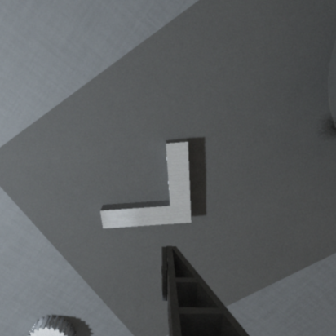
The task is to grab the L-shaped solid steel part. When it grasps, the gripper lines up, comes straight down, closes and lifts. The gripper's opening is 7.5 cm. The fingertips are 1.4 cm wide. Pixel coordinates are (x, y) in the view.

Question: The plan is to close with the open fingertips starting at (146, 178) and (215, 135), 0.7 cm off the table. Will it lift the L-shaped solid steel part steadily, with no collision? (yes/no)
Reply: yes
